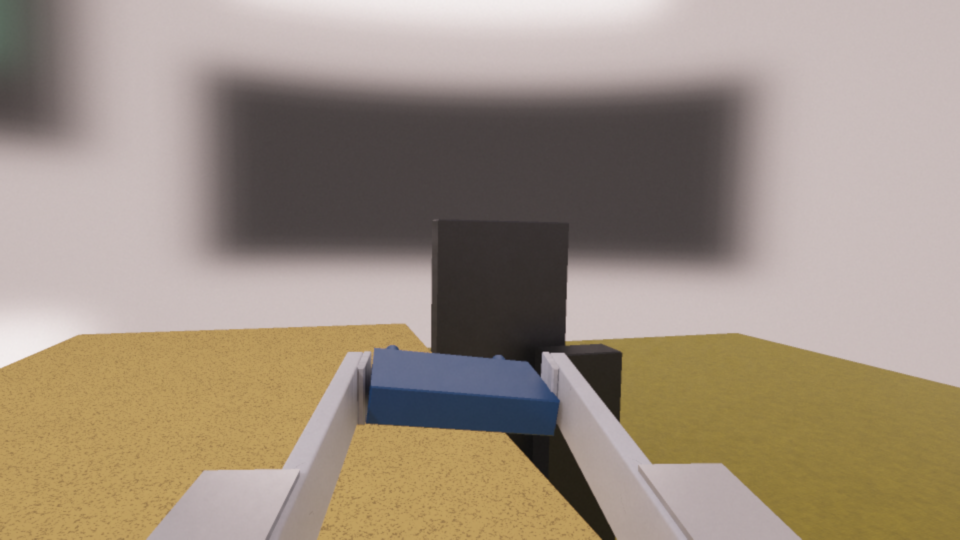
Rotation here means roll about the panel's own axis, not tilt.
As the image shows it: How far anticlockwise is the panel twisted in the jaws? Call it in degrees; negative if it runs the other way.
-6.8
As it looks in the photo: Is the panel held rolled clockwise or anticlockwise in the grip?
Clockwise
